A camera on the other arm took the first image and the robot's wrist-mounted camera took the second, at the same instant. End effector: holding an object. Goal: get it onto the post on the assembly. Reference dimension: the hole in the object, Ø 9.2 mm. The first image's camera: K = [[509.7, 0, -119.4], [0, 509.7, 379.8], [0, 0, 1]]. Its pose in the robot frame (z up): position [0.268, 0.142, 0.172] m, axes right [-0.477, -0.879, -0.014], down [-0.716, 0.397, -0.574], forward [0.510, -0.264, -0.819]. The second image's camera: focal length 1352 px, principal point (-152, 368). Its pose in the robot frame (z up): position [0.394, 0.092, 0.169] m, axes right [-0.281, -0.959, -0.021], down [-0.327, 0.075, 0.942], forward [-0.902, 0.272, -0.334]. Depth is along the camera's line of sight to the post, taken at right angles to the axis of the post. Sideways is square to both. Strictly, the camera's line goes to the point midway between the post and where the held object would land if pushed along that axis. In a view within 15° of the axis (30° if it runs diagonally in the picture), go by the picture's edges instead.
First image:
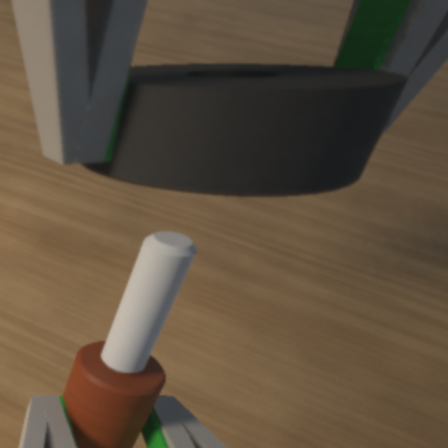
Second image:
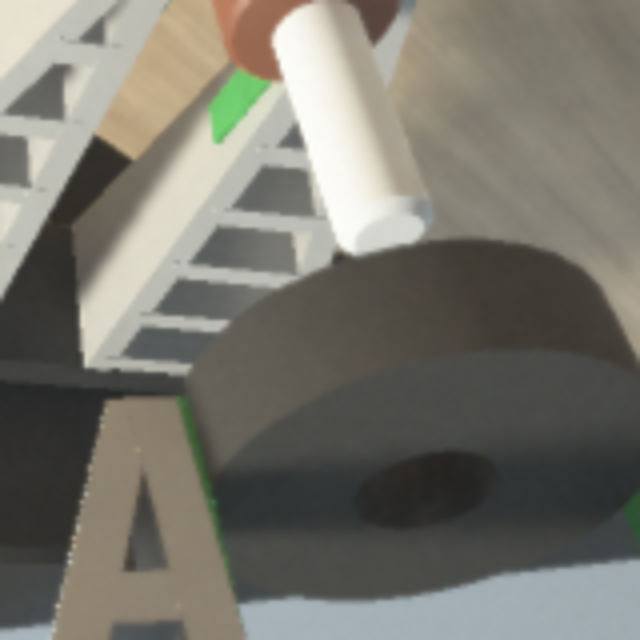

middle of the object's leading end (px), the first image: (203, 162)
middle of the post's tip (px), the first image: (172, 238)
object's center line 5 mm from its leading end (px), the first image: (218, 115)
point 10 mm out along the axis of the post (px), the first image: (204, 163)
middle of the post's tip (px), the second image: (388, 235)
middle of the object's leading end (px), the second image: (385, 382)
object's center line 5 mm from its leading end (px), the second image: (407, 440)
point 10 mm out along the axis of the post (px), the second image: (428, 350)
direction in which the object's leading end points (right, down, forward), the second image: [-0.04, -0.78, 0.63]
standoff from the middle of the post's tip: 10.9 mm
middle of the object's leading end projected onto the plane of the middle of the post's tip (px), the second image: (345, 257)
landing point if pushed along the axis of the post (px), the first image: (168, 248)

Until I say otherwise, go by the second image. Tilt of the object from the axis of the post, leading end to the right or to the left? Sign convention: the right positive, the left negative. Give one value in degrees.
-2

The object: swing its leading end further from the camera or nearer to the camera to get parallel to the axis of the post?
nearer

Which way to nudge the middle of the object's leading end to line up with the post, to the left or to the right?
right

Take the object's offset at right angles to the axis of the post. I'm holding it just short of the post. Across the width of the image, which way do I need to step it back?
To the right.
